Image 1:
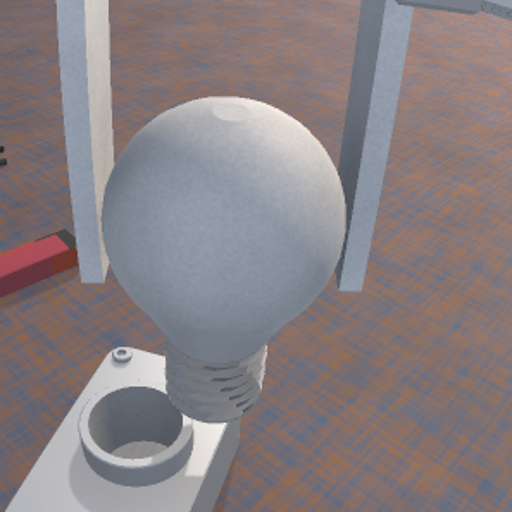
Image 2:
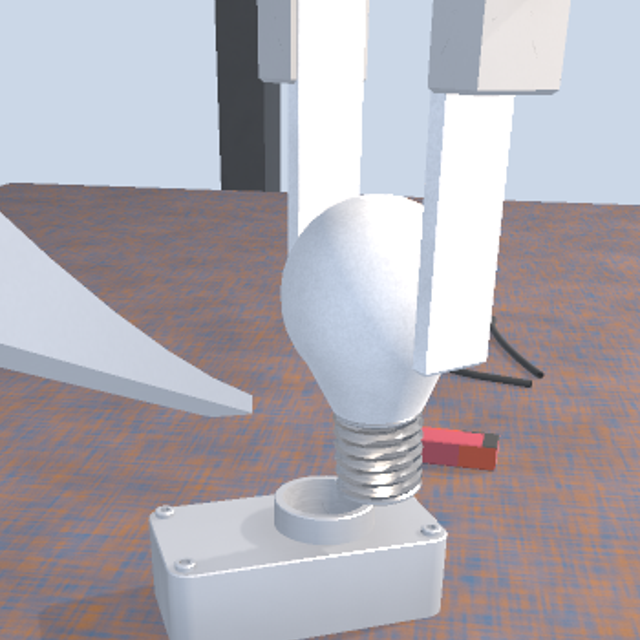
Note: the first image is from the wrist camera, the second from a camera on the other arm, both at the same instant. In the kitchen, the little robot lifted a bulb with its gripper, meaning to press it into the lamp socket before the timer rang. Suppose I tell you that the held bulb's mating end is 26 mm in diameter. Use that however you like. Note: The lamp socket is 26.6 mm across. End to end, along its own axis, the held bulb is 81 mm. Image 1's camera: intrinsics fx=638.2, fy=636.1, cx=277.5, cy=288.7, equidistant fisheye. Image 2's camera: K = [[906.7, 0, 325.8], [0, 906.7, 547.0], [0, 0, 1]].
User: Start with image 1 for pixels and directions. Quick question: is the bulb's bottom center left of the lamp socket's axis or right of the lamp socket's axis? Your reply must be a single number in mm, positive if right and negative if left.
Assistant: 21.9
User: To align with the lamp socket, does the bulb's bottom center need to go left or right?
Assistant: Left
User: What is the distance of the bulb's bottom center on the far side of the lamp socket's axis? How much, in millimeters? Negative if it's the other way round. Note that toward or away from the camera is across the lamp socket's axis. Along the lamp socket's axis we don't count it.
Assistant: 1.6
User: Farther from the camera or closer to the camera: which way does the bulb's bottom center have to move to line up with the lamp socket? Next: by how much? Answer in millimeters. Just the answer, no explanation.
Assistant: 1.6 mm closer
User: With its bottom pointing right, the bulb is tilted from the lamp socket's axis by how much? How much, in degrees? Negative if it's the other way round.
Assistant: -0.7
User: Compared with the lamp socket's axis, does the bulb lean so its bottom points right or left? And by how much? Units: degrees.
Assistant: 0.7° left
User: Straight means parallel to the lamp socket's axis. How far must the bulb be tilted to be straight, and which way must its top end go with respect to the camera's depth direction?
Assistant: 5.5 degrees, top end away from the camera
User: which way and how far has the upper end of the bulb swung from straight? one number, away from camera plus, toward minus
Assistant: -5.5°
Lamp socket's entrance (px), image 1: (135, 420)
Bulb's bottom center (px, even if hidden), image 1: (213, 386)
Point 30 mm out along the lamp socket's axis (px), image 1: (126, 342)
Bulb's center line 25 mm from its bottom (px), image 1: (217, 323)
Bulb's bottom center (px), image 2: (379, 485)
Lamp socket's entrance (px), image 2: (324, 496)
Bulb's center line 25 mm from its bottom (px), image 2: (377, 407)
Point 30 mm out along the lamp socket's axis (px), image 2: (326, 405)
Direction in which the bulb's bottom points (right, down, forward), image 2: [0.04, 0.84, 0.54]
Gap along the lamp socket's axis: 10.9 mm
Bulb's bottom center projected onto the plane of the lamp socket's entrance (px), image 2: (377, 518)
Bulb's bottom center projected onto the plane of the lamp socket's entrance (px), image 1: (213, 413)
